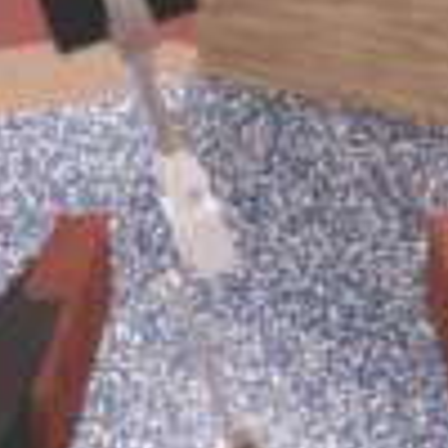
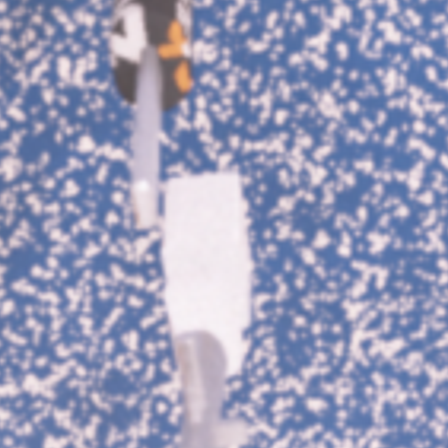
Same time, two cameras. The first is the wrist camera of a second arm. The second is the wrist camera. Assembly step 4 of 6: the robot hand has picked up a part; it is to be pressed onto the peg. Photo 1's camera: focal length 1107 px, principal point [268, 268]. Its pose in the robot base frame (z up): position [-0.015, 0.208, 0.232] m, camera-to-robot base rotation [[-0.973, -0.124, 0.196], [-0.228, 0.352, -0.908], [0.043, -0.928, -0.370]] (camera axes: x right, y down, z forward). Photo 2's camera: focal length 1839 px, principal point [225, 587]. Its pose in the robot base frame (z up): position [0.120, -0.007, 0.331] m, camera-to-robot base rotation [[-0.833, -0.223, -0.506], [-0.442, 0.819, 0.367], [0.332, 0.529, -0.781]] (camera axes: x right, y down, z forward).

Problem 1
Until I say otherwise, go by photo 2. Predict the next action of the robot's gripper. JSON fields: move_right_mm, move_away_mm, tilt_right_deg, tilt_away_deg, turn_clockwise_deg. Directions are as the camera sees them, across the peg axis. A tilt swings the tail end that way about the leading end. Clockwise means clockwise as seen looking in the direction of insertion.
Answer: {"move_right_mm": -6.8, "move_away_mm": -0.5, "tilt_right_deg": 1, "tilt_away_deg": -8, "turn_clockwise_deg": -1}
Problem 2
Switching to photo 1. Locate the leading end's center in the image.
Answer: [209, 259]
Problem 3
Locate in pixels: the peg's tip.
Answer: [174, 275]
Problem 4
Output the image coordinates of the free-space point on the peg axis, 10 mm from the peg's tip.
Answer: [156, 226]
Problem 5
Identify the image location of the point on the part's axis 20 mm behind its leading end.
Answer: [176, 165]
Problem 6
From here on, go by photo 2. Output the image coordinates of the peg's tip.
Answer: [143, 207]
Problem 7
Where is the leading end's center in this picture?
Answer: [208, 218]
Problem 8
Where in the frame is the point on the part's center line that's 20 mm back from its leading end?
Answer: [204, 335]
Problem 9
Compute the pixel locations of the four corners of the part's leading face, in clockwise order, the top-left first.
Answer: [166, 177], [238, 170], [250, 257], [180, 263]
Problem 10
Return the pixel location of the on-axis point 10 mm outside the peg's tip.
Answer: [141, 251]
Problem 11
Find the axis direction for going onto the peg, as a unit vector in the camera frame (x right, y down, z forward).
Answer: [-0.01, -0.60, 0.80]
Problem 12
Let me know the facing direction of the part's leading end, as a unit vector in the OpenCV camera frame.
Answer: [0.02, -0.71, 0.71]
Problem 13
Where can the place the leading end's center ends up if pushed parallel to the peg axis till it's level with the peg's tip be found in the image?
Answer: [208, 213]
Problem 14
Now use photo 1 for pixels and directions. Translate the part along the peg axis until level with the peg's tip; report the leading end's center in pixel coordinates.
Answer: [211, 263]
